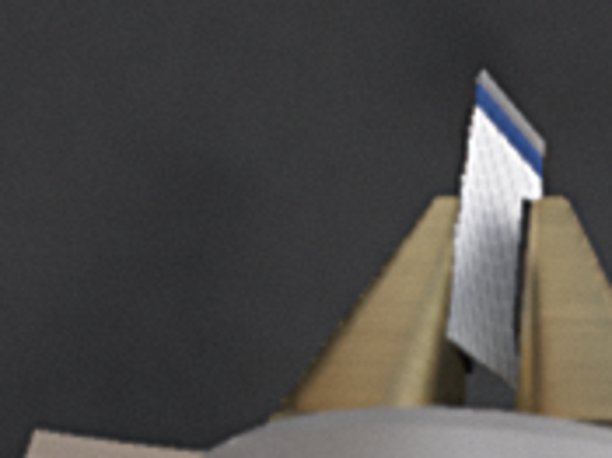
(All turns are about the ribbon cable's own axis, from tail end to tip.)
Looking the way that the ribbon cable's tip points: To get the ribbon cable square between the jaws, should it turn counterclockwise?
No
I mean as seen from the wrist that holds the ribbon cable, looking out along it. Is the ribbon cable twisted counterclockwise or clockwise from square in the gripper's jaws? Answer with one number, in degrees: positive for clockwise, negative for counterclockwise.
-30
